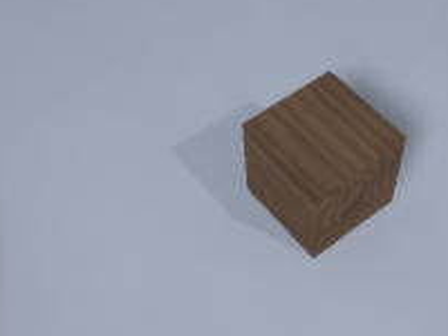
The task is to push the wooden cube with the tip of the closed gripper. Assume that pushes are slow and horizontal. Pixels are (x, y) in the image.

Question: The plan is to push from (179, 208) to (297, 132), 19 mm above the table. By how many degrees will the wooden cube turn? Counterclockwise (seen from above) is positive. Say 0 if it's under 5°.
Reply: -31
